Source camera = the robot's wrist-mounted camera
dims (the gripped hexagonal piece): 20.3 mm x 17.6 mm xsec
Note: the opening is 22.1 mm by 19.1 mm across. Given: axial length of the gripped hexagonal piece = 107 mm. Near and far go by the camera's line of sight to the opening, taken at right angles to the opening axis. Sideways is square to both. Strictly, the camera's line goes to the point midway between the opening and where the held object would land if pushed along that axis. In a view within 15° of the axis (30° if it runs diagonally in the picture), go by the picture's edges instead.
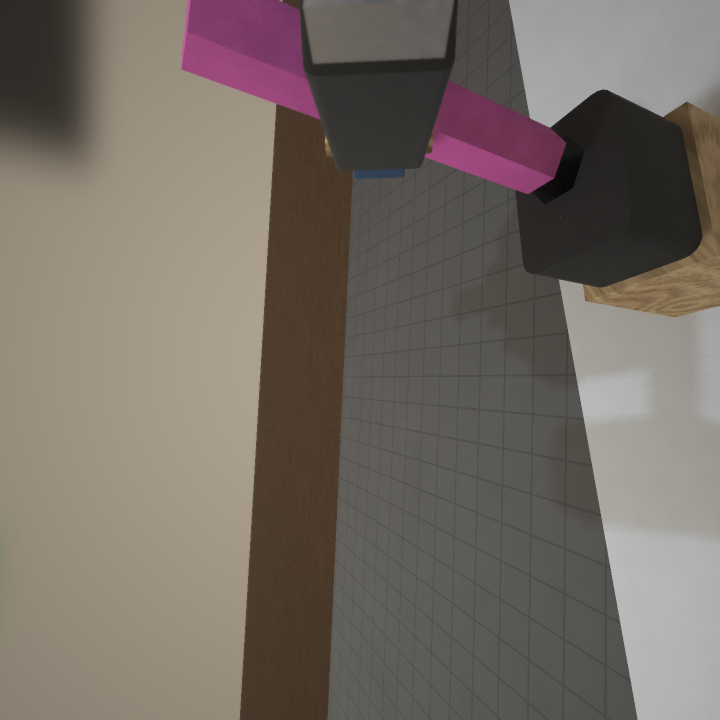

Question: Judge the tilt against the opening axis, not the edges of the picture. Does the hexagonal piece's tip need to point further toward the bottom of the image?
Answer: No

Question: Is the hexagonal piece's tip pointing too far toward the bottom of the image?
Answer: Yes

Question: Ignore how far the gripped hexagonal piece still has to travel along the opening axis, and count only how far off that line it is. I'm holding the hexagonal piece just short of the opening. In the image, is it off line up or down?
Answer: up

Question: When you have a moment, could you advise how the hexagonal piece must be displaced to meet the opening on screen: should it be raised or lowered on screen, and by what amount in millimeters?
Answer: Lowered, 1 mm
